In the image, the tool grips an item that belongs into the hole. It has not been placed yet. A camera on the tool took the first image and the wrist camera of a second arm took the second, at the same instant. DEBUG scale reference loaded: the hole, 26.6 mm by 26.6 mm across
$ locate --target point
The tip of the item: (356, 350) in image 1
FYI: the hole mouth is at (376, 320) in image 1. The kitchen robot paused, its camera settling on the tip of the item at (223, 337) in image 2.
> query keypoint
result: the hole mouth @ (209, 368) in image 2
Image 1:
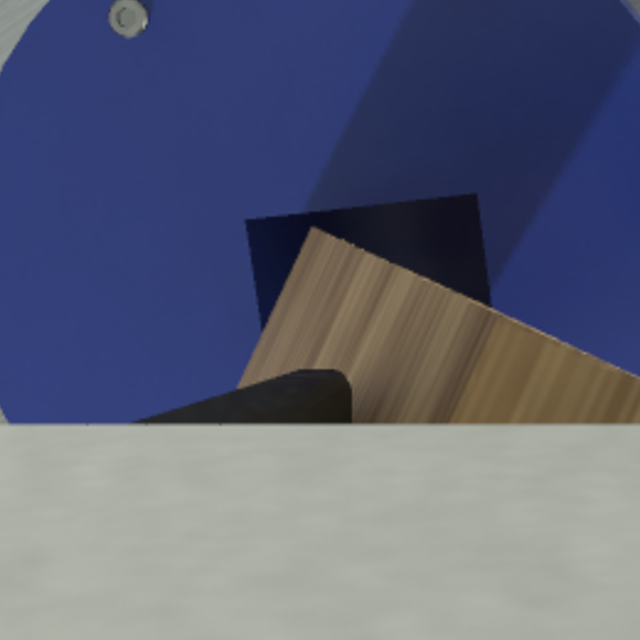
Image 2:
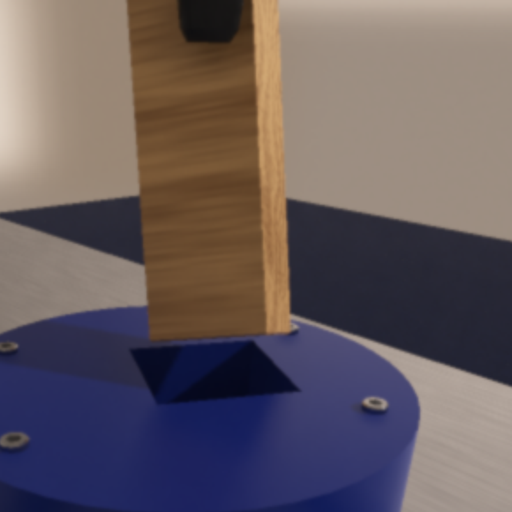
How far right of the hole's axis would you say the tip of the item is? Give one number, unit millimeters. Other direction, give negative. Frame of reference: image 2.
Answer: 2.3

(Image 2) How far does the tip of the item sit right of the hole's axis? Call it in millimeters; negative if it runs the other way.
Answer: 2.3

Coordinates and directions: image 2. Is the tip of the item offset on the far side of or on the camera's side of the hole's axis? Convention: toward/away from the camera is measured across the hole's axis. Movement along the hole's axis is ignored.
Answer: camera's side

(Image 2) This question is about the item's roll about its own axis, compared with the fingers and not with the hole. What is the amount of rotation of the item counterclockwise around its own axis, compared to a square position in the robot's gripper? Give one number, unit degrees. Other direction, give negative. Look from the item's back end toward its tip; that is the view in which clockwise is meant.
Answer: -26

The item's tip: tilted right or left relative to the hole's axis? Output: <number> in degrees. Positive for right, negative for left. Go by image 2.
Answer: 6

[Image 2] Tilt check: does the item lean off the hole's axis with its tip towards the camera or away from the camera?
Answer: towards

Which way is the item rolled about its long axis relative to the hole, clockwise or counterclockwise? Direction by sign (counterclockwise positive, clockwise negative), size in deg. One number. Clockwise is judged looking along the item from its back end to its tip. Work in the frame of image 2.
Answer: -33
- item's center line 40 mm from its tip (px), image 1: (453, 418)
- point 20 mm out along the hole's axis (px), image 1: (350, 356)
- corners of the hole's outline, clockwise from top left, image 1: (244, 219), (477, 193), (506, 420), (279, 445)
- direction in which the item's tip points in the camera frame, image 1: [-0.36, -0.12, 0.92]
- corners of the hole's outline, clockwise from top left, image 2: (128, 348), (252, 339), (301, 391), (156, 405)
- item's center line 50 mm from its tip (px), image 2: (208, 48)
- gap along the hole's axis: 6.7 mm
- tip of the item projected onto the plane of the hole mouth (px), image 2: (222, 371)
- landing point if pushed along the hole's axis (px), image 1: (365, 338)

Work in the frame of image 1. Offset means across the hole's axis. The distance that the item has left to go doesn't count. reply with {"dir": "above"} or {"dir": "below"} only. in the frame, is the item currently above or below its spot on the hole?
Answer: {"dir": "below"}

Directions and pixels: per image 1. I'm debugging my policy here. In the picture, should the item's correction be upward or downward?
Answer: Upward
